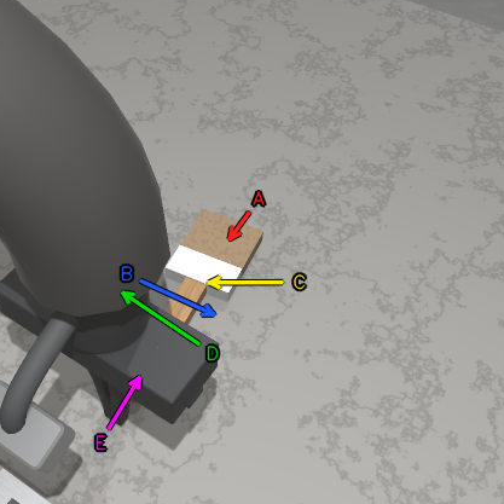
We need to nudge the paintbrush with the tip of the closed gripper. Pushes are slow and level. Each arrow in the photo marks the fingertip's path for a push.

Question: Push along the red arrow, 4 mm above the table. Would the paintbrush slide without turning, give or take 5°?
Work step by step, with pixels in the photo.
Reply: The push goes from (248, 212) to (230, 238).
In the photo, it goes mostly down.
The center of mass is at (197, 282).
The push's line passes through the center of mass.
Pushing down, through the center of mass, slides it with almost no turn.
Answer: Yes
